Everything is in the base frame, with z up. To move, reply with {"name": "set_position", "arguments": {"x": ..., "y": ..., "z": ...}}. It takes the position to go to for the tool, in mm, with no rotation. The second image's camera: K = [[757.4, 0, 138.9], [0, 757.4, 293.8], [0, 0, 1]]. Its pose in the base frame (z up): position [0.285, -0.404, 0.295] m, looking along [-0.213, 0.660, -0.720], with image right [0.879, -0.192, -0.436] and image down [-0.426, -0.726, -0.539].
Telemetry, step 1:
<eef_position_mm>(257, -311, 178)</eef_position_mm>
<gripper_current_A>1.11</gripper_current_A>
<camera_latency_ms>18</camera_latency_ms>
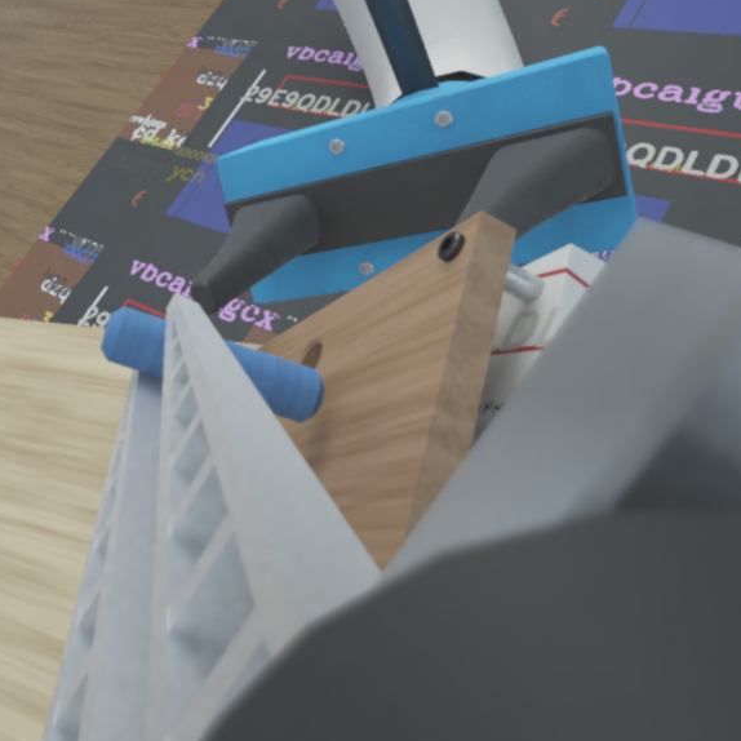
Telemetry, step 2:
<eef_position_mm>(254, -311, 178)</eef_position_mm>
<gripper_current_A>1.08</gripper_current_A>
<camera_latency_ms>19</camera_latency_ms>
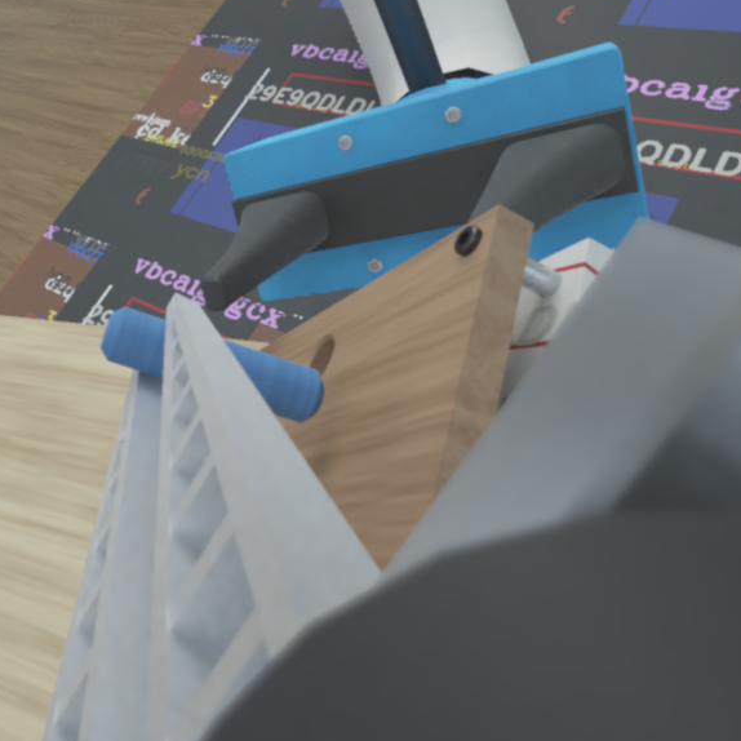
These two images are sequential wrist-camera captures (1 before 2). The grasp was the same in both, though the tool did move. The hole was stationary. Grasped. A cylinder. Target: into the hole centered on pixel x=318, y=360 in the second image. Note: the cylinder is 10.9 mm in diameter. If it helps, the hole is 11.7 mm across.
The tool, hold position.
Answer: {"name": "set_position", "arguments": {"x": 254, "y": -311, "z": 178}}
